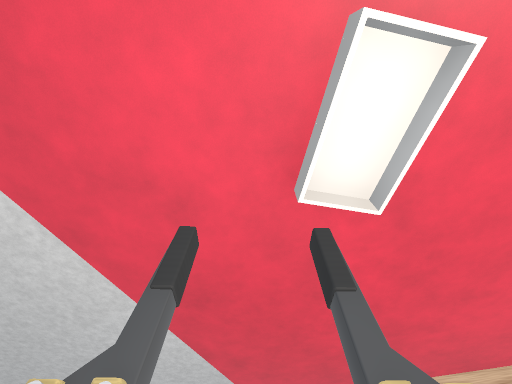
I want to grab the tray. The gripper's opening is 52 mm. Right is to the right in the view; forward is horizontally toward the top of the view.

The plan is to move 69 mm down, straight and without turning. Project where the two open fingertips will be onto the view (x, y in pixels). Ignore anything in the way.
(220, 171) and (290, 172)

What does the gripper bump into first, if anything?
Nothing
